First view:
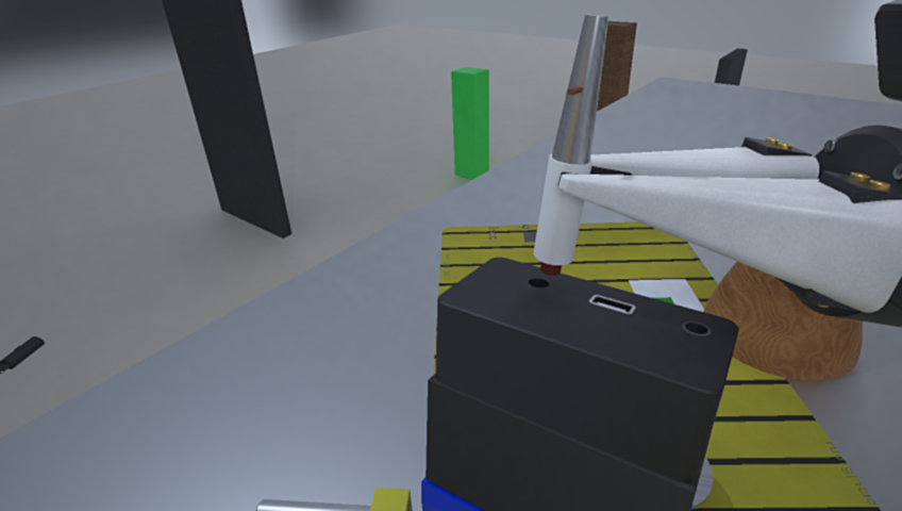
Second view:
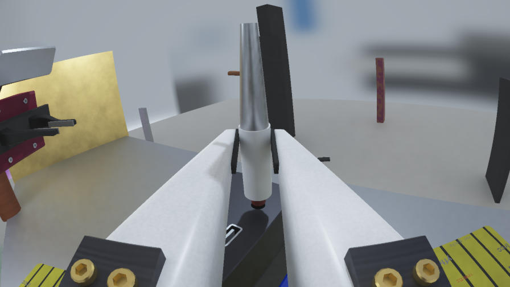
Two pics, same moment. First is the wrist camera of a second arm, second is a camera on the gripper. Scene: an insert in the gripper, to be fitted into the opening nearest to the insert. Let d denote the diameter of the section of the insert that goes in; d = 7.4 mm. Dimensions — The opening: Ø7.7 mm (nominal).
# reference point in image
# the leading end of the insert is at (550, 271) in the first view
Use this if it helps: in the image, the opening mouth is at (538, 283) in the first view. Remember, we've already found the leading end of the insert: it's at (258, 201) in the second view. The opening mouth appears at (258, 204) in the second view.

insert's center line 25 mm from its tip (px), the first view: (562, 206)
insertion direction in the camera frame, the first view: [-0.04, 0.91, 0.41]
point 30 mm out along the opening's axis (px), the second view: (258, 155)
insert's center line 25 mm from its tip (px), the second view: (256, 159)
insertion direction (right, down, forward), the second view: [0.00, 0.92, 0.39]
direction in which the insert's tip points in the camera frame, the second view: [0.05, 0.90, 0.43]
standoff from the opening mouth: 4.9 mm
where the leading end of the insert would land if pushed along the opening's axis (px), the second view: (258, 209)
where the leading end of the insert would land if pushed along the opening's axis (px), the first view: (548, 283)

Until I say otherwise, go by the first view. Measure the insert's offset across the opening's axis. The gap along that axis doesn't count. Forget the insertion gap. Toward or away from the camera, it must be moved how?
Toward the camera

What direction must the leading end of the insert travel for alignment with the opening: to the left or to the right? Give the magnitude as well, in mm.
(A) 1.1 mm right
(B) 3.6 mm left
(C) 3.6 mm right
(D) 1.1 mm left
B

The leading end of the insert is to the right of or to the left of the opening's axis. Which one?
right

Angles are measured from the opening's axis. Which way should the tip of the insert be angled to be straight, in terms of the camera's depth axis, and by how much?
Toward the camera, 2°

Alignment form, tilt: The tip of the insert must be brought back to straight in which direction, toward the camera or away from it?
The tip must be brought back 2° toward the camera.

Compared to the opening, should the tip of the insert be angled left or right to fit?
Right.

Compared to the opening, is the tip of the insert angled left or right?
Left.
